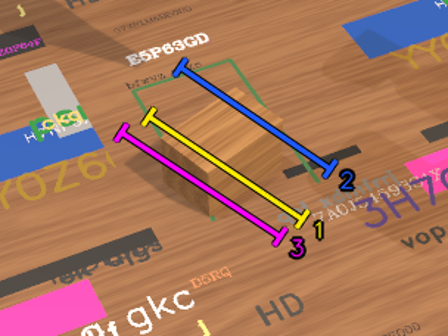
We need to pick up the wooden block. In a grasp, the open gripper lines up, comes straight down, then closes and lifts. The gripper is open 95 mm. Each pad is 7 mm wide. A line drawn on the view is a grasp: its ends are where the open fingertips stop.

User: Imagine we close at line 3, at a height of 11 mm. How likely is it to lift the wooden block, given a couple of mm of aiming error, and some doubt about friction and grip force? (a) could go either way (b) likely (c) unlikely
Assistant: b
